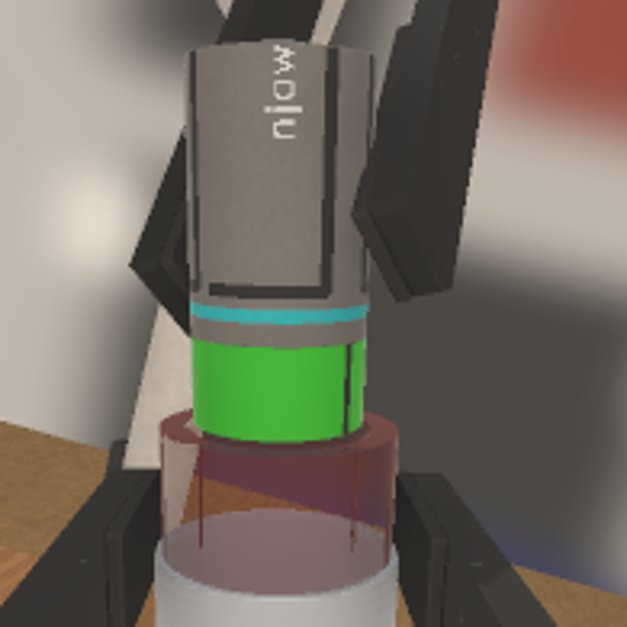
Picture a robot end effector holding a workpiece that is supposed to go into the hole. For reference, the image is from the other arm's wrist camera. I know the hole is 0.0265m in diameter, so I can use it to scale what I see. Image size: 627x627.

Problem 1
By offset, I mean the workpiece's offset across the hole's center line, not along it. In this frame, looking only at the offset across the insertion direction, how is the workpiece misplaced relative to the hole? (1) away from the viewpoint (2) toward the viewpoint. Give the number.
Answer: 2
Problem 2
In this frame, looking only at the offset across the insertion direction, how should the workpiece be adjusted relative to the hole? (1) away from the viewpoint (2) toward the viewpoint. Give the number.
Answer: 1
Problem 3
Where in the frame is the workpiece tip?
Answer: (277, 421)
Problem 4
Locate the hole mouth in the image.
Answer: (279, 425)
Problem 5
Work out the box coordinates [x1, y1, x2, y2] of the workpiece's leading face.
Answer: [193, 403, 362, 443]
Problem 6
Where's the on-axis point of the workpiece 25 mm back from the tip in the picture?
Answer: (279, 251)
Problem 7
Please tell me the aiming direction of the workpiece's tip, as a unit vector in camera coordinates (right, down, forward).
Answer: [-0.01, 0.94, 0.35]
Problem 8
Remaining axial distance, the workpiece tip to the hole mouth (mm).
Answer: 2.5 mm
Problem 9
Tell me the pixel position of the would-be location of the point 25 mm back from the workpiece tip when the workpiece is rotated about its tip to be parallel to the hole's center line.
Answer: (280, 251)
